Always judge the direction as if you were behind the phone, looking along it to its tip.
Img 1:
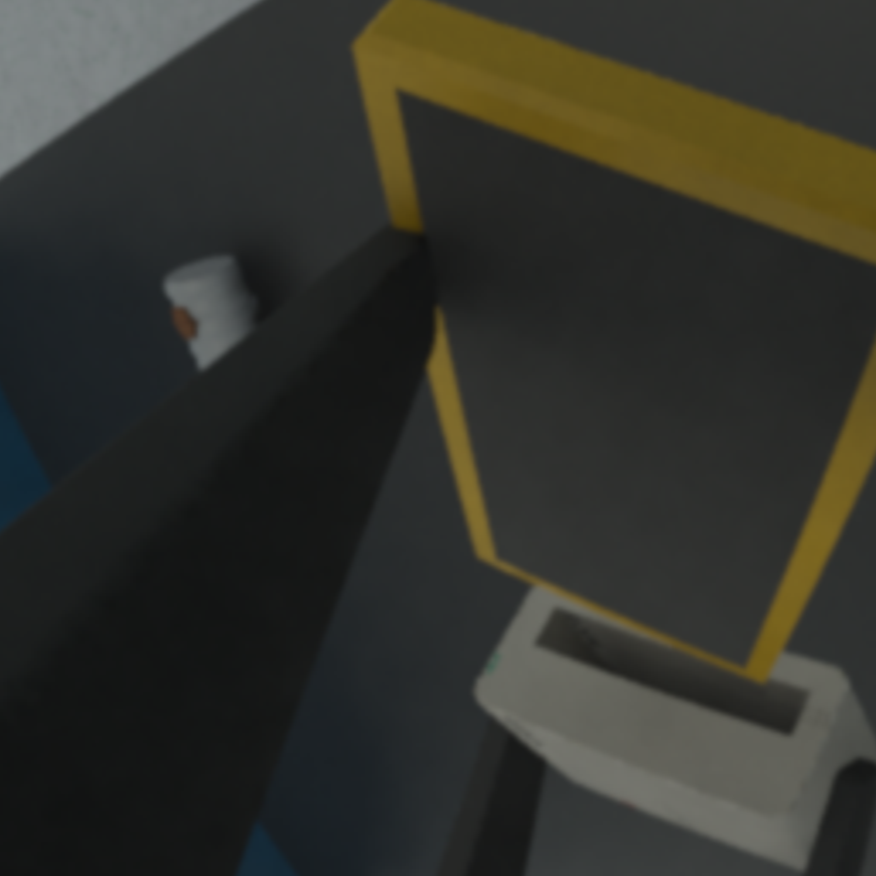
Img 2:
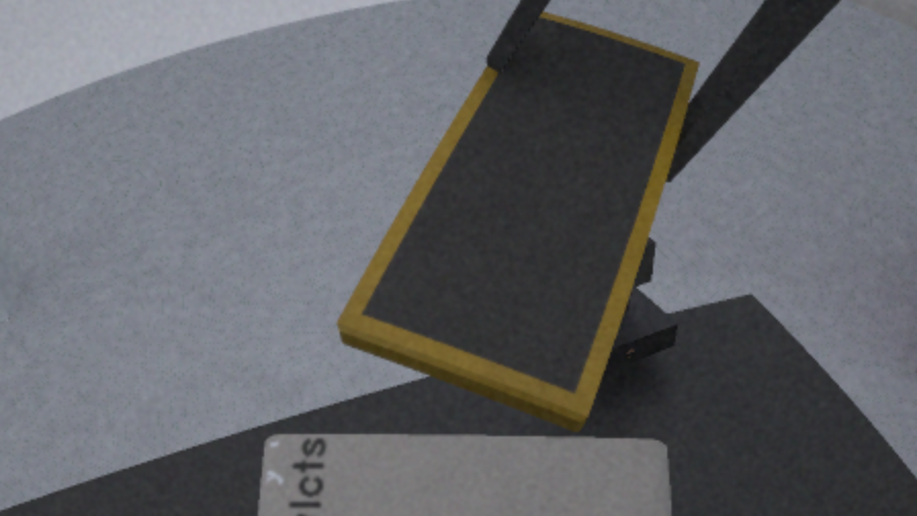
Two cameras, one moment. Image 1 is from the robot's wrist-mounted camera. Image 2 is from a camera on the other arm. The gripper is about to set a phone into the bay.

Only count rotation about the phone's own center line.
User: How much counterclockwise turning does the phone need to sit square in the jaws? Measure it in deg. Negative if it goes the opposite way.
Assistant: 22
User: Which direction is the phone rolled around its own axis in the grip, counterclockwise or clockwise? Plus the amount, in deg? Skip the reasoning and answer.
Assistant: Clockwise, 22 degrees
